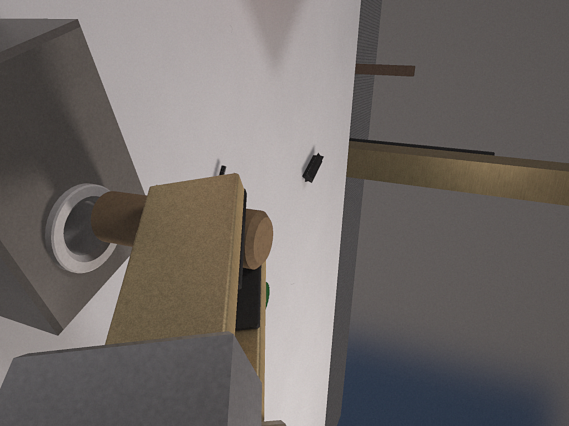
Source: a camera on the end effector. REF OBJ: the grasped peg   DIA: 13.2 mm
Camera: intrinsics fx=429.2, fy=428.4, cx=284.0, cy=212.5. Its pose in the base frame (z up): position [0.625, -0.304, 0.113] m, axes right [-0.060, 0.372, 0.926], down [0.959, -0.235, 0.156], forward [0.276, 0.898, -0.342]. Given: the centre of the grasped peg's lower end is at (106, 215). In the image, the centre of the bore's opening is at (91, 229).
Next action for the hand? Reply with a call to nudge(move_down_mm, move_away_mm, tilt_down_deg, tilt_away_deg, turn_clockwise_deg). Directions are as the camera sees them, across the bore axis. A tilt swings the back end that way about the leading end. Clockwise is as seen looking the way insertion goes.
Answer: nudge(4.1, -2.1, 2, 1, 0)
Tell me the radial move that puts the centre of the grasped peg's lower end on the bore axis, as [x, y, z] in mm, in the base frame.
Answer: [2.9, -3.6, 0.0]
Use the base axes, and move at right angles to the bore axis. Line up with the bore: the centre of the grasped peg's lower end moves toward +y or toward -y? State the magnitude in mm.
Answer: -y, 3.6 mm
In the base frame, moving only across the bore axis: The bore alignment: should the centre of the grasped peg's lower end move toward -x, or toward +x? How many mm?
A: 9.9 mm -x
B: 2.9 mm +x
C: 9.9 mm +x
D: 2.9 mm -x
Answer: B
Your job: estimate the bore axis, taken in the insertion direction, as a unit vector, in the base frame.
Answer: [0.00, 0.00, -1.00]
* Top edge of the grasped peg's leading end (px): (111, 196)
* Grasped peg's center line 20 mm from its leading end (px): (171, 226)
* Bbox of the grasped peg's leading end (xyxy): [91, 195, 121, 236]
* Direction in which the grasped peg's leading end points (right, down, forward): [-0.93, -0.12, 0.35]
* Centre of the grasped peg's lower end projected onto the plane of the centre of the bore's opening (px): (101, 214)
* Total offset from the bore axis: 4.6 mm
